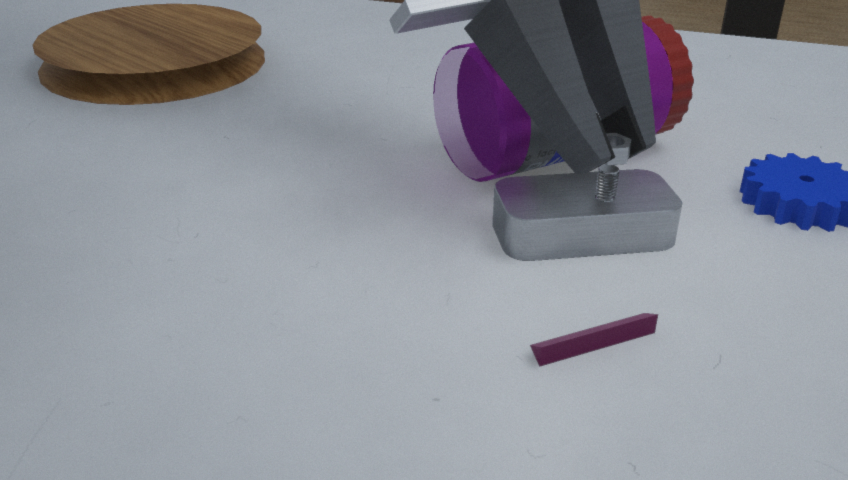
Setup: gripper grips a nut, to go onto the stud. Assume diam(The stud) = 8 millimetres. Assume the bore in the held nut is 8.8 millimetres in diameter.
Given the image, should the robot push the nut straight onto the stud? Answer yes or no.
Yes. It's lined up and straight, so guide it straight on.

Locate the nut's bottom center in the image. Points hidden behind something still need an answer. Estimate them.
(610, 157)

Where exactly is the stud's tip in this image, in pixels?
(609, 168)

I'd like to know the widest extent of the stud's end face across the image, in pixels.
21

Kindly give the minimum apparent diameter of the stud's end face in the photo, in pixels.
9

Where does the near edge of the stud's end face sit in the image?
(608, 172)

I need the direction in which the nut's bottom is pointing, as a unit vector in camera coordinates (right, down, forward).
[-0.01, 0.85, 0.52]

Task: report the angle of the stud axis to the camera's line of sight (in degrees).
64.3

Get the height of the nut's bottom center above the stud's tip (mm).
4.5

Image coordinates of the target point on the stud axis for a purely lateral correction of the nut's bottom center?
(610, 157)

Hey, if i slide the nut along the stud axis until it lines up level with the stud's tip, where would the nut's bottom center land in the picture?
(609, 168)
